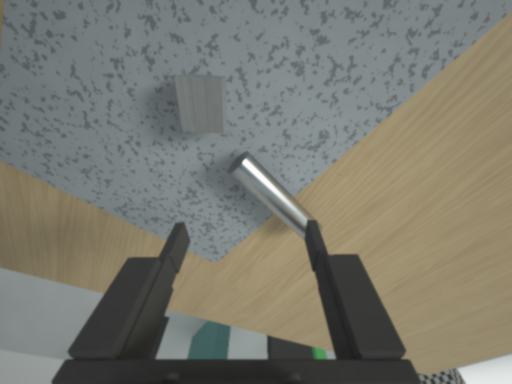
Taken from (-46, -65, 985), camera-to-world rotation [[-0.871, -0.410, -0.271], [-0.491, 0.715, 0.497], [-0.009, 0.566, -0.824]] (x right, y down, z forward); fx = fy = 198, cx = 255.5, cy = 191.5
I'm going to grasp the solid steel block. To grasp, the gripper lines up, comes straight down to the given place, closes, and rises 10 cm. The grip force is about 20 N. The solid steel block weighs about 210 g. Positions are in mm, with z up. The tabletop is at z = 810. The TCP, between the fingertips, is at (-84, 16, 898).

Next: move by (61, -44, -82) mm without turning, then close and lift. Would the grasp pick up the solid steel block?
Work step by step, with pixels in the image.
Open fingertips: (160, 90) and (254, 86)
Their height above the table: 6 mm
Way in: clear.
The fingers overlap it by 17 mm from their tips.
Width at the pads: 32 mm
Once gripped, the pads press on it head-on.
Weight: about 210 g
Center of mass: (204, 103), 11 mm horizontally from the middle of where it's gripped
The pads can hold that.
Answer: Yes.

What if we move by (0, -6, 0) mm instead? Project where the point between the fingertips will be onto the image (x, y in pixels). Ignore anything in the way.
(250, 224)

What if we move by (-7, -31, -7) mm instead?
(282, 193)

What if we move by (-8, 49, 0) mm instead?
(224, 274)

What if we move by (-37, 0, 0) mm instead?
(295, 250)

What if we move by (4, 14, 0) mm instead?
(231, 241)

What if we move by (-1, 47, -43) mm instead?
(225, 228)

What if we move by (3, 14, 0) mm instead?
(232, 242)

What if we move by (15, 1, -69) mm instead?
(234, 169)
